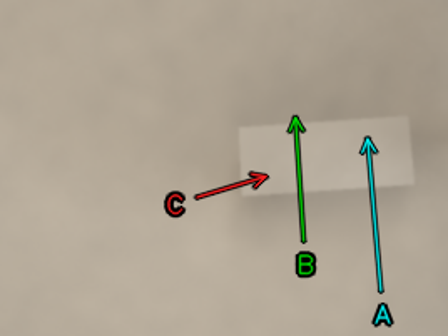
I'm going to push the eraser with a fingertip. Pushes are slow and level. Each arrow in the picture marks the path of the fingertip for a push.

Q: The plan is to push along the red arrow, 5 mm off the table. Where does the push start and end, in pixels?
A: From [196, 197] to [265, 176]

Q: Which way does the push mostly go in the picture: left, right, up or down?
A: right

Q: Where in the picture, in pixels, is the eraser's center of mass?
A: [325, 156]

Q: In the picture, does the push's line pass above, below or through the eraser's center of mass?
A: Through it

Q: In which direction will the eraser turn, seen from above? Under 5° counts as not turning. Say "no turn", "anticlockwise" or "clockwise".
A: no turn
